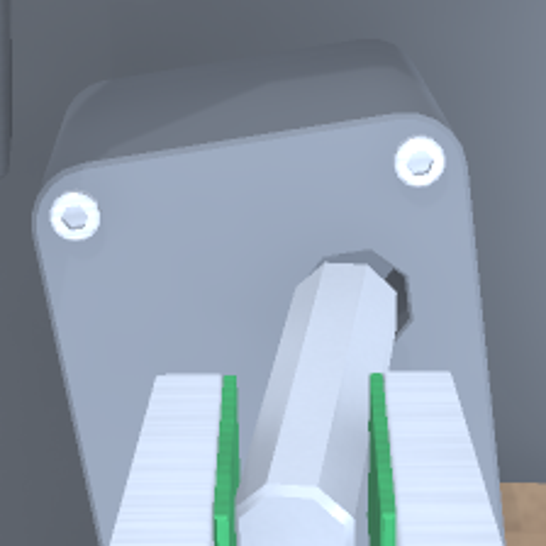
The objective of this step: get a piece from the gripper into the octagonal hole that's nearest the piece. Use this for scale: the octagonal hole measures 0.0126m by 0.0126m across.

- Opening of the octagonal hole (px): (354, 306)
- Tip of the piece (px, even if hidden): (346, 304)
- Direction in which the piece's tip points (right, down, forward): [0.17, -0.57, 0.80]
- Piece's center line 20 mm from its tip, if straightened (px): (361, 367)
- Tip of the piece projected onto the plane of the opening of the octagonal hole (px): (345, 296)
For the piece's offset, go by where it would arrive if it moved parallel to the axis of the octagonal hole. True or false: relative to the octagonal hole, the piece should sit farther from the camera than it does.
True
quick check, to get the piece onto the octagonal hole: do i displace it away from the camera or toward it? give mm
away from the camera, 1.5 mm
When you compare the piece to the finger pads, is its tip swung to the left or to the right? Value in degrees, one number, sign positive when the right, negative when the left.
+8
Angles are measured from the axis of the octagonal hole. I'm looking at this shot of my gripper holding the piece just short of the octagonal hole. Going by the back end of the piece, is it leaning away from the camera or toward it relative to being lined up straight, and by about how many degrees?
Away from the camera, 8°
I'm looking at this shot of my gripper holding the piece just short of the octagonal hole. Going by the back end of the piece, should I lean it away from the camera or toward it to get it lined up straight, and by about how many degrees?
Toward the camera, 8°
